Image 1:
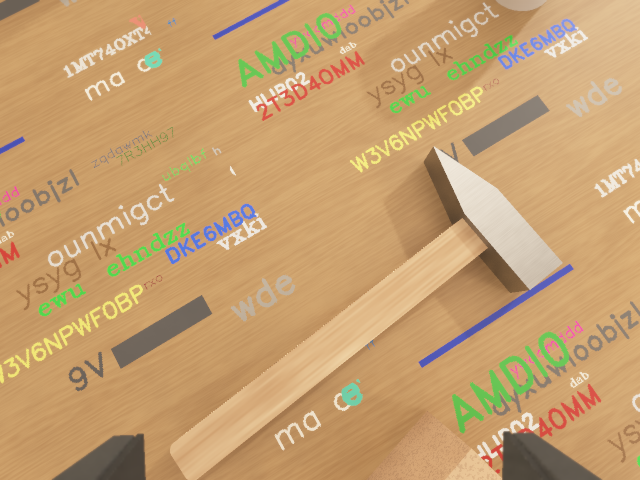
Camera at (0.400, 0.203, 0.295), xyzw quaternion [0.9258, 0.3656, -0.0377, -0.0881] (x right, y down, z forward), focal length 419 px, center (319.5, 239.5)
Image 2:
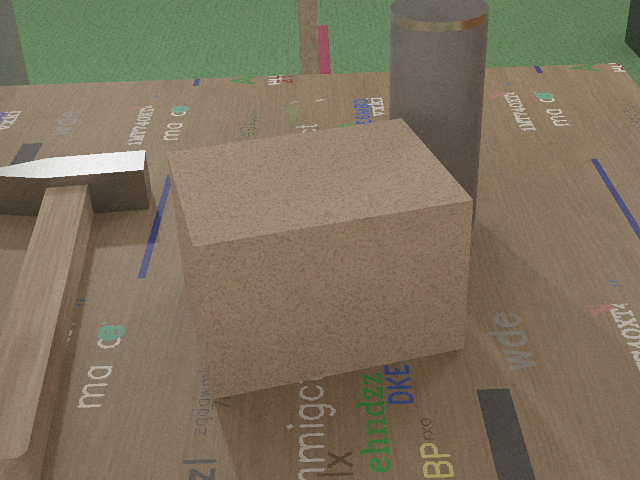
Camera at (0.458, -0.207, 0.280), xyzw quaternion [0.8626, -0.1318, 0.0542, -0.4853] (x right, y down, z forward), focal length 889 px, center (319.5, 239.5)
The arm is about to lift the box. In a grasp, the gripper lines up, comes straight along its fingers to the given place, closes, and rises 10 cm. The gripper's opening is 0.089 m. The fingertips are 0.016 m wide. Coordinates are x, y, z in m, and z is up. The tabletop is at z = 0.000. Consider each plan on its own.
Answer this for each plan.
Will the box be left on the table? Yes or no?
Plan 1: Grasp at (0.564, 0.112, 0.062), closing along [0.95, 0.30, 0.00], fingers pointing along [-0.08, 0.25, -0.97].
Yes
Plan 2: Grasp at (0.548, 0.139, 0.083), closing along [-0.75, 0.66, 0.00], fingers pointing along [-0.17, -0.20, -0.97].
Yes
